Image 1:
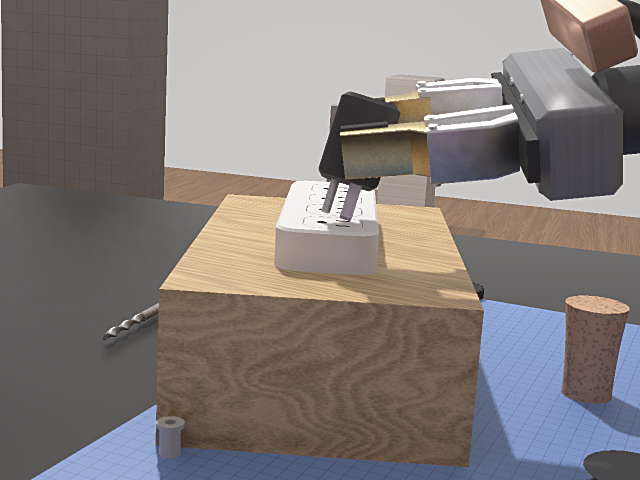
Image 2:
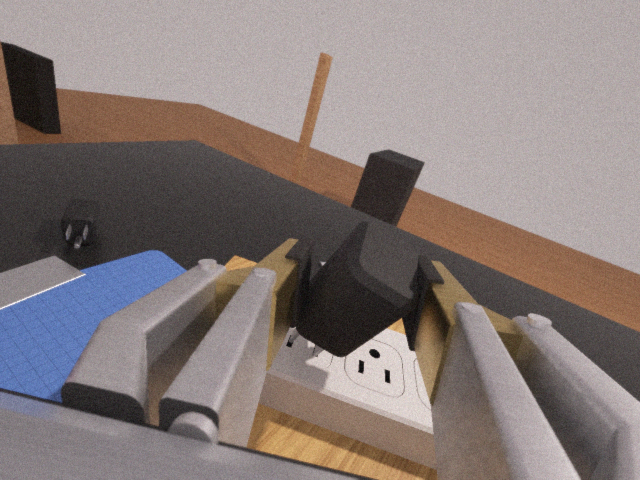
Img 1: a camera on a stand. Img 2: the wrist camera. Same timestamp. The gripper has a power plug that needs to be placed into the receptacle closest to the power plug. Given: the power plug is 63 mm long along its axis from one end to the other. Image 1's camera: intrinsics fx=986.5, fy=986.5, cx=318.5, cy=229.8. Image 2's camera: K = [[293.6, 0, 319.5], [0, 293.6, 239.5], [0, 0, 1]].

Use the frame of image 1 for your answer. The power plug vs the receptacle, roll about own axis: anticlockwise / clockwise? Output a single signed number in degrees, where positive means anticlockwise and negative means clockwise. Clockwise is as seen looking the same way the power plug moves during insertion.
0
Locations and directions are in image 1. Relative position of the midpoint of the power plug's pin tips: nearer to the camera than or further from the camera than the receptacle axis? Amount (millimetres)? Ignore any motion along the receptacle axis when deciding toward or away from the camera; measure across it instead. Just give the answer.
0.1 mm nearer
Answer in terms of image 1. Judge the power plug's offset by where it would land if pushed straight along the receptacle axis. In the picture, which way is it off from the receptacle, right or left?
right
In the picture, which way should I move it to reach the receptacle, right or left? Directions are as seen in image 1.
left
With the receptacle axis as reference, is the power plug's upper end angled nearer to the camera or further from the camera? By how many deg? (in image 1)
16 deg further
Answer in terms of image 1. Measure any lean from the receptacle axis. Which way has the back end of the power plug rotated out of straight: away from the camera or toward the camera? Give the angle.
Away from the camera, 16°
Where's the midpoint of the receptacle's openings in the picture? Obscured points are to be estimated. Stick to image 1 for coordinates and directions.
[332, 222]
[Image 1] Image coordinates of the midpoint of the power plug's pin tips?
[335, 215]
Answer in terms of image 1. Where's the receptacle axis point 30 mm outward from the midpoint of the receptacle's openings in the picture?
[336, 166]
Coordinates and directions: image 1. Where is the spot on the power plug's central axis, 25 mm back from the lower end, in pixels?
[350, 170]
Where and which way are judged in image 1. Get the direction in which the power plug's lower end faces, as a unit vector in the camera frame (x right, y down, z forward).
[-0.30, 0.95, -0.06]
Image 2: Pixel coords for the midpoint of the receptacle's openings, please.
[306, 338]
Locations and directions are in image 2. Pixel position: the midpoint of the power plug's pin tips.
[307, 334]
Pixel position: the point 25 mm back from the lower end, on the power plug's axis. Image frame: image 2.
[333, 309]
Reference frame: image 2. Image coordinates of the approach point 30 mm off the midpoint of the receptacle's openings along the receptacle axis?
[323, 289]
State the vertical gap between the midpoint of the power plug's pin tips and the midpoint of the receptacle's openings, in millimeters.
3.8
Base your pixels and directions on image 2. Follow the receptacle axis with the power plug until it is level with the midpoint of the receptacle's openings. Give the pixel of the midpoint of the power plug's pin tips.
[305, 340]
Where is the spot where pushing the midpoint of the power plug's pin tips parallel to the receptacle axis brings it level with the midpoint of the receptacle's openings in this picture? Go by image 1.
[335, 223]
